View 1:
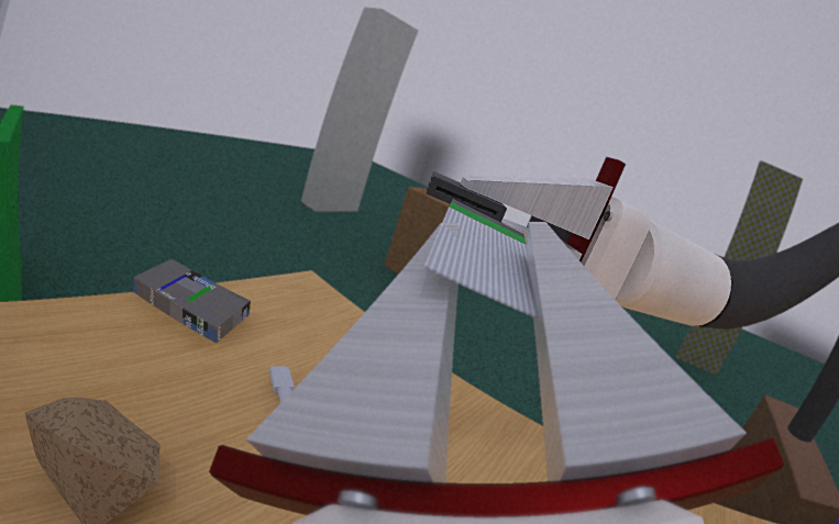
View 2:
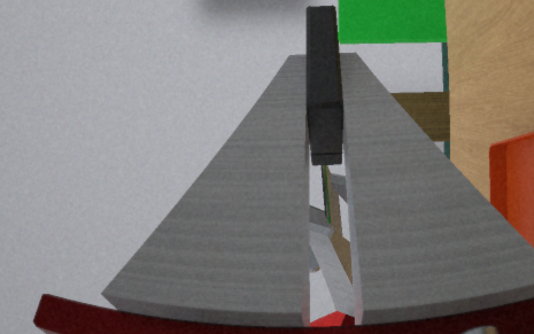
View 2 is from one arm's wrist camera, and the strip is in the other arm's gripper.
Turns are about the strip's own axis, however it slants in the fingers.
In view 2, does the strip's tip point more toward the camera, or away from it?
Toward
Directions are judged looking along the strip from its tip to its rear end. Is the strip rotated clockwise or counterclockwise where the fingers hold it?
Counterclockwise
